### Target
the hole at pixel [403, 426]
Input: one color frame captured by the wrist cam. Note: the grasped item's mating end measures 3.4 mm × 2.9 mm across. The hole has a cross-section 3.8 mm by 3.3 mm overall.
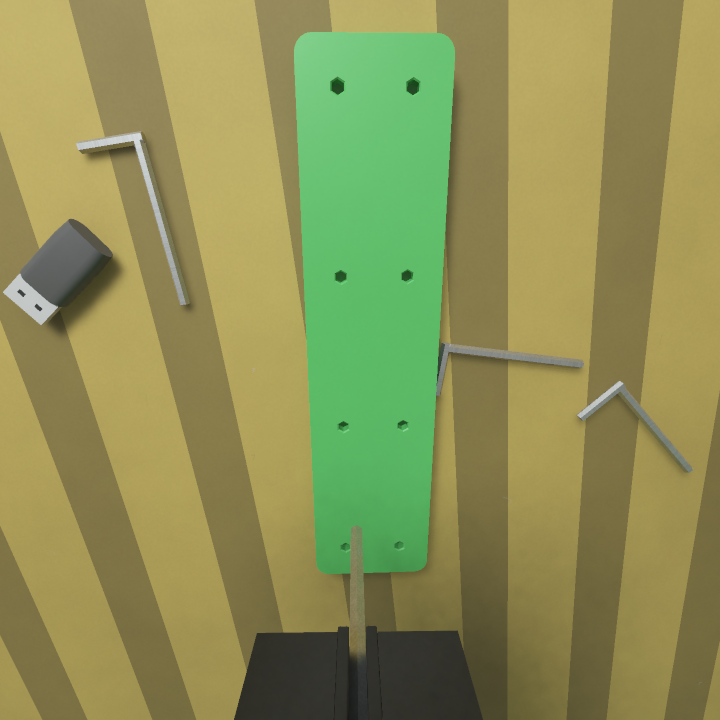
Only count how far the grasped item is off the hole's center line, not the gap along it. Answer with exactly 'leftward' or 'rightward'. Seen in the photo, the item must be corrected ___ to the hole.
rightward
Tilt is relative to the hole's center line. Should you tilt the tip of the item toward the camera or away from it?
toward
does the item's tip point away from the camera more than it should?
yes
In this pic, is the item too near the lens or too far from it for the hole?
Too far
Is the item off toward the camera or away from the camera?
away from the camera
